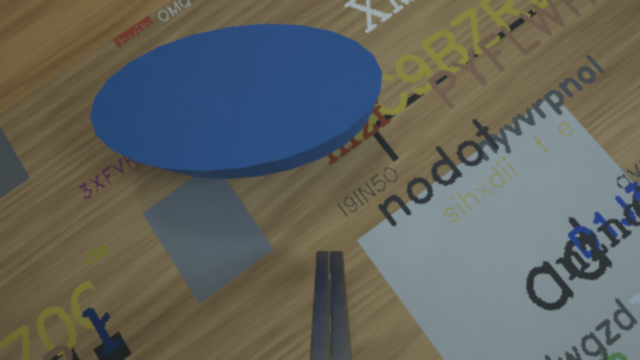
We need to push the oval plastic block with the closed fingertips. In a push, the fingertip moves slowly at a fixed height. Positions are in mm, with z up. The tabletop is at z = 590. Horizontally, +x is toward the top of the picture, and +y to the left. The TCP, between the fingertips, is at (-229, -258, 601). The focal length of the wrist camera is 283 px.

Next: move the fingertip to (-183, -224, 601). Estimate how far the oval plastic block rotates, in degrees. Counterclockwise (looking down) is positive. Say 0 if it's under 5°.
-14

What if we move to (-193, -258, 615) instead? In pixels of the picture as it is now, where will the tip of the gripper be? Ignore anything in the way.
(329, 156)

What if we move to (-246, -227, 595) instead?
(244, 307)

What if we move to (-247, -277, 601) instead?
(384, 318)

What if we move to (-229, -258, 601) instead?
(329, 263)

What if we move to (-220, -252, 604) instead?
(310, 238)
